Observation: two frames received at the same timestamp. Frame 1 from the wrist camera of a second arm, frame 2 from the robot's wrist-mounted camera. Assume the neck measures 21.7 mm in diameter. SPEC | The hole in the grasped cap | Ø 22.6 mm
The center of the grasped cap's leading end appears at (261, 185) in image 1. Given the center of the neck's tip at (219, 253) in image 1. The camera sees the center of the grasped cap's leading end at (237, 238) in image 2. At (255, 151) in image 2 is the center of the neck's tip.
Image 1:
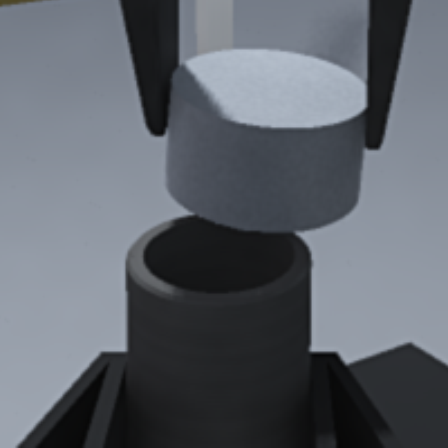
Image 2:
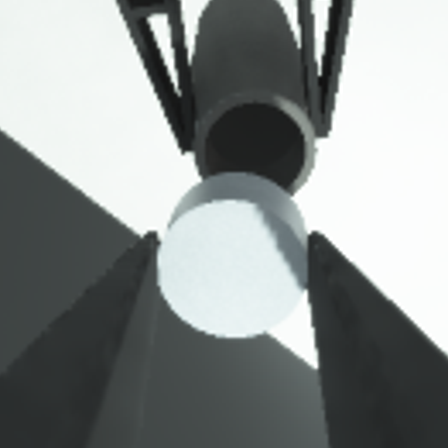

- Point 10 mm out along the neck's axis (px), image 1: (219, 172)
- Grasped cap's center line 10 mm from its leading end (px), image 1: (268, 111)
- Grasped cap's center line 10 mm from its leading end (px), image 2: (233, 262)
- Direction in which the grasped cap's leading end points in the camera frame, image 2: [0.07, -0.45, 0.89]
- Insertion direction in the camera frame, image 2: [-0.01, -0.47, 0.88]
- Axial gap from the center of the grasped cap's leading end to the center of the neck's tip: 1 mm
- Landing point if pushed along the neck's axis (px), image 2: (237, 235)
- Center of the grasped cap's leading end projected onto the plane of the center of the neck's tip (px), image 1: (261, 195)
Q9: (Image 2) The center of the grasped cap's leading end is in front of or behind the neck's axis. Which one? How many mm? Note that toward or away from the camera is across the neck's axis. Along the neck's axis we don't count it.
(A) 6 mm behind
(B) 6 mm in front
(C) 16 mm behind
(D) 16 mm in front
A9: C
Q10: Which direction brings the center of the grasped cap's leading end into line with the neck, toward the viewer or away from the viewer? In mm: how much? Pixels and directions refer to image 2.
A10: Toward, 16 mm
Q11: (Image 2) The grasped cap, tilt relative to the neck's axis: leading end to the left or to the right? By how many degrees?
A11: Right, 5 deg
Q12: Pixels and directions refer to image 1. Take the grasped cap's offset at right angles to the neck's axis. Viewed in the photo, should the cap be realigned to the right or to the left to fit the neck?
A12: Left
